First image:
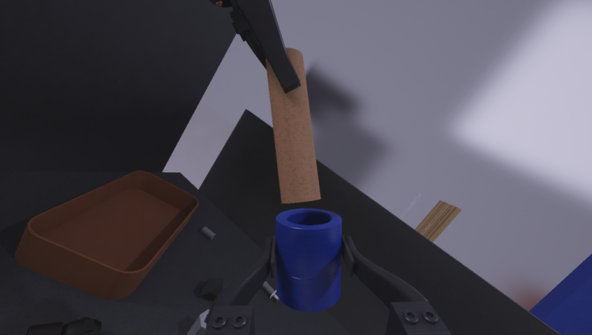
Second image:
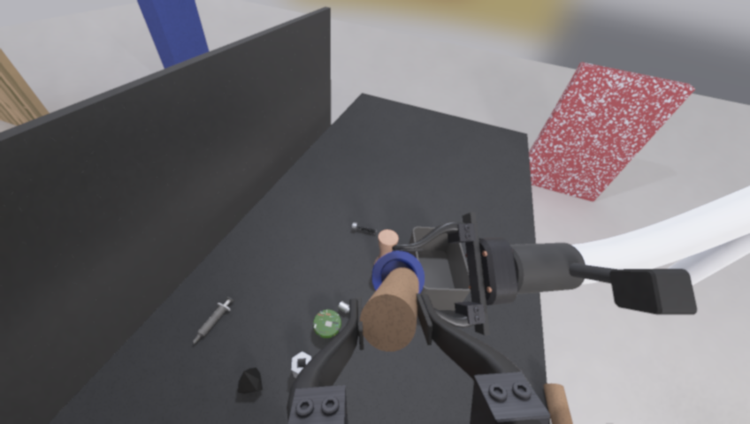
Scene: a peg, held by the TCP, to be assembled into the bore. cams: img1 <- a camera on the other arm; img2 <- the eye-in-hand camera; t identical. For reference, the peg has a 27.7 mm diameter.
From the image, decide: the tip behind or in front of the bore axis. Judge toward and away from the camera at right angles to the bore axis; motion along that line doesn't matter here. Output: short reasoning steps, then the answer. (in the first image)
Tip at (301, 200), bore at (308, 217)
Gap along the axis ≈ 12.3 mm
Pushed straight in, it lands at (301, 217)
Its miss has a component of 0.9 px toward the viewer
Scale that way ≈ 0.44 px/mm
Offset = 0.9 / 0.44 = 2.0 mm
=> in front

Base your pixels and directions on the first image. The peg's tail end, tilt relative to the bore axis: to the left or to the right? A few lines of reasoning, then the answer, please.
Tip at (301, 200)
50 mm back along its center line: (292, 131)
If it were straight, that would be at (301, 128)
The difference has a component of 8.9 px to the left
At about 1.43 px/mm, that's 8.9 / 1.43 = 6.2 mm
Its tail end leans asin(6.2 / 50) = 7° that way, so its tip points to the right
=> left

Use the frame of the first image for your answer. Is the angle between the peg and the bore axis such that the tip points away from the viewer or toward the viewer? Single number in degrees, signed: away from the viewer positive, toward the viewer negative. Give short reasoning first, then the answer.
If it were straight, the peg would be seen about 76° from end-on
It's seen about 87° from end-on
Its tail end leans 87 - 76 = 11° away from the viewer, so its tip points toward the viewer
=> -11
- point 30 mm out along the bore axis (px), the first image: (308, 175)
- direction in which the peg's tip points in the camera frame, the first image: [0.12, 0.99, -0.07]
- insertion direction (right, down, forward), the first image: [0.00, 0.99, 0.11]
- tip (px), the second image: (402, 284)
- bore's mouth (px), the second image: (398, 277)
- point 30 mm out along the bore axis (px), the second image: (402, 278)
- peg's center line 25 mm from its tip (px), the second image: (400, 290)
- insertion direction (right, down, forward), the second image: [-0.01, 0.17, 0.99]
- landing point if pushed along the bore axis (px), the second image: (400, 283)
